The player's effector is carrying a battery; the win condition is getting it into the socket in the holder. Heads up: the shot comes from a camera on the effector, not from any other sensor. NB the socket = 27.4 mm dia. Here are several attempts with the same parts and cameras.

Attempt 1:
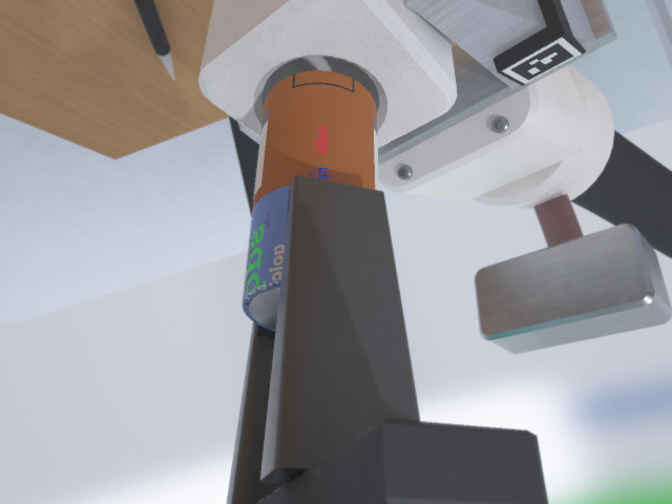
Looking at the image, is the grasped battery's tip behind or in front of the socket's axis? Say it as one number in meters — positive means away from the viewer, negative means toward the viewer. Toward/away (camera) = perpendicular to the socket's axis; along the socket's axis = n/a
0.000
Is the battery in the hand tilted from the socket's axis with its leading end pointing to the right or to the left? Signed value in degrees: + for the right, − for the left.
0
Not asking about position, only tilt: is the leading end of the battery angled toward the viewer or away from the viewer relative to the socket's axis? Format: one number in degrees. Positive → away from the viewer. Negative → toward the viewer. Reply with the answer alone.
0

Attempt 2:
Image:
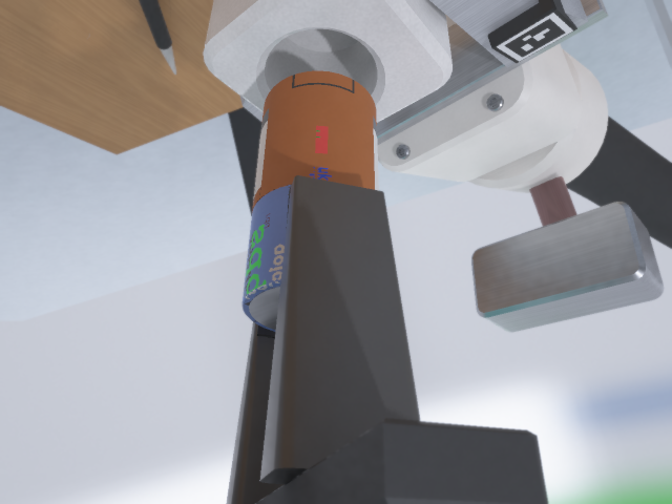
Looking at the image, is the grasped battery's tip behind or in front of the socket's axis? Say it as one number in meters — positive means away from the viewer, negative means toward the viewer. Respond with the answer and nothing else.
0.000
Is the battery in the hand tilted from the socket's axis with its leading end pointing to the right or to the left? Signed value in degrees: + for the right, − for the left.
0
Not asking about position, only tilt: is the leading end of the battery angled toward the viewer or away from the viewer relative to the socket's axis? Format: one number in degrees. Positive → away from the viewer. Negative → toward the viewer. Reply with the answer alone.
0

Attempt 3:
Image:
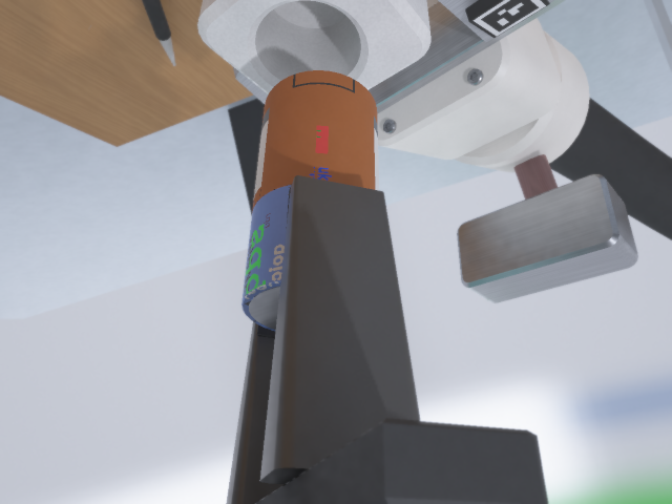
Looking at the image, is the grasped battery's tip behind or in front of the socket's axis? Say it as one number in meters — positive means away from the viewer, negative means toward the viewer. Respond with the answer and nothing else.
-0.003
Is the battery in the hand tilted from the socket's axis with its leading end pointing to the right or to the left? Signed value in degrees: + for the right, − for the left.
0
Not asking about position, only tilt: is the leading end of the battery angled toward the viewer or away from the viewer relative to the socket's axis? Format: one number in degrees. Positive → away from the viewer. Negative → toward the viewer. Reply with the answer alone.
0

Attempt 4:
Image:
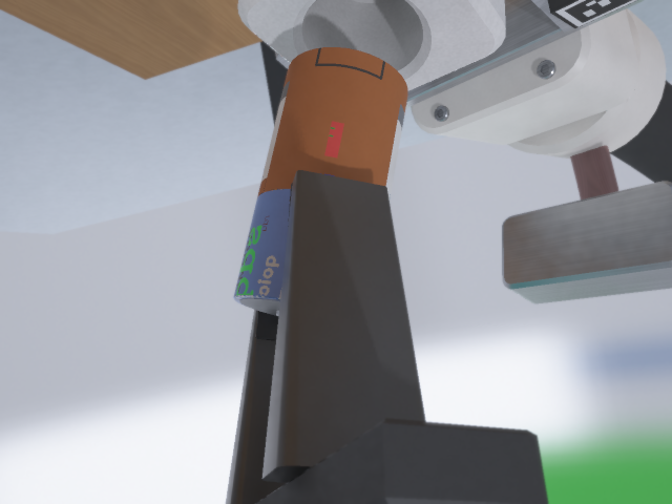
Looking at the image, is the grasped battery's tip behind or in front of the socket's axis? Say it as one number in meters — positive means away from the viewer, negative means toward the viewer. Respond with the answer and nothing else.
-0.001
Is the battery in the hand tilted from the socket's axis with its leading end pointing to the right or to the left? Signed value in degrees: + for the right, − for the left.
+5
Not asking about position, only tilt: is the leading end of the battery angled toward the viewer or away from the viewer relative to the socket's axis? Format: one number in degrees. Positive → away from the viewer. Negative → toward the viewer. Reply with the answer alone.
-9

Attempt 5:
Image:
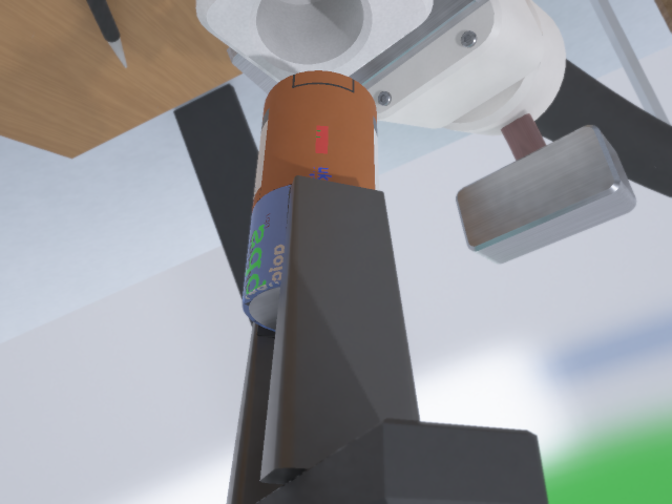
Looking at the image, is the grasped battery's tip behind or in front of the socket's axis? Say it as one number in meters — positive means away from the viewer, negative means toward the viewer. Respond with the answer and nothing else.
+0.002
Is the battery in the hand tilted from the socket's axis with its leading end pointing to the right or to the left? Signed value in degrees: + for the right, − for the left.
+8
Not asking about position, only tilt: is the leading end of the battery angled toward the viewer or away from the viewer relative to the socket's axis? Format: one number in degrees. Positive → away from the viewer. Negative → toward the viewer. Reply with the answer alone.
+2
